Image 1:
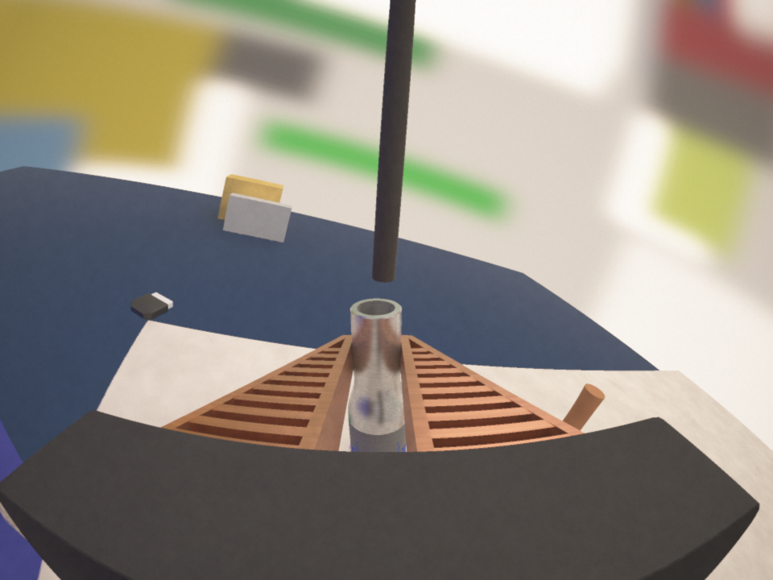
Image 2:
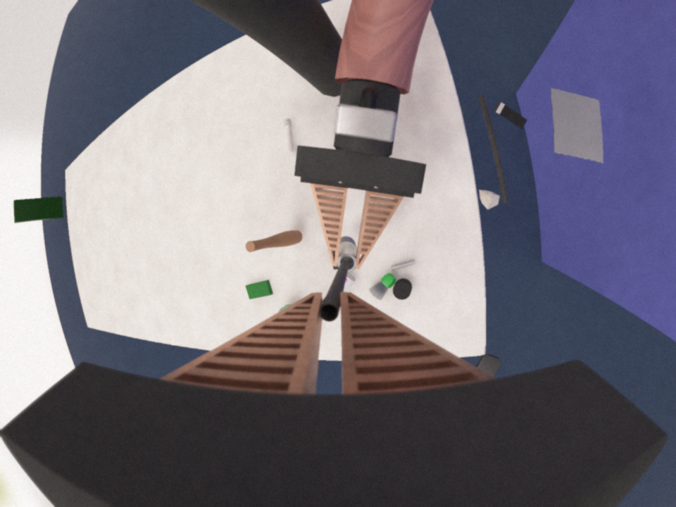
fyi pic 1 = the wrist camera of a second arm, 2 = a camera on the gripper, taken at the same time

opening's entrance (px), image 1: [376, 307]
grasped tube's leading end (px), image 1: [383, 277]
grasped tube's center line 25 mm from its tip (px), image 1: [388, 208]
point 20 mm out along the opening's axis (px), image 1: [375, 255]
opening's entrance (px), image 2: [347, 263]
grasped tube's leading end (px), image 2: [344, 264]
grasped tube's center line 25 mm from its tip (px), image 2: [343, 268]
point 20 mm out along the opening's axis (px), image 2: [347, 268]
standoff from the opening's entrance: 12 mm
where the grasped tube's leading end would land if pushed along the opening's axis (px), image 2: [344, 261]
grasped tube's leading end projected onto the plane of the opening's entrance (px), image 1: [383, 308]

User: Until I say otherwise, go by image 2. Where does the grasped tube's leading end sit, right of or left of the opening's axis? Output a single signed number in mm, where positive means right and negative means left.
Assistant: -3

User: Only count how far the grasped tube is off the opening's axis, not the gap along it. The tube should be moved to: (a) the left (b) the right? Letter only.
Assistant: b

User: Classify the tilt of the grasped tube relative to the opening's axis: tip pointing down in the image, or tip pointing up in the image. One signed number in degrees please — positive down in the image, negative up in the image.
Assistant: 7

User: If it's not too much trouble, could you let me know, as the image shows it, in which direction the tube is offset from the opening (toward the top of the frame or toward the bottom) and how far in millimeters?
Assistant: Toward the top of the frame, 1 mm

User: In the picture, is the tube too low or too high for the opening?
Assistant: It's too high in the picture.

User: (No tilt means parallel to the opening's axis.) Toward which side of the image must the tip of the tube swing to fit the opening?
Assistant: Left

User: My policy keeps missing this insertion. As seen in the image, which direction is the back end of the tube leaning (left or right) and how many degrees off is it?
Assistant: Left, 3 degrees

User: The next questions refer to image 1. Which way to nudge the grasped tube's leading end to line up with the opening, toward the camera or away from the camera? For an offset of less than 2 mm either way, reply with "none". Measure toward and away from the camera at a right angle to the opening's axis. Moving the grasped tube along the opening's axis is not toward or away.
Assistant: none
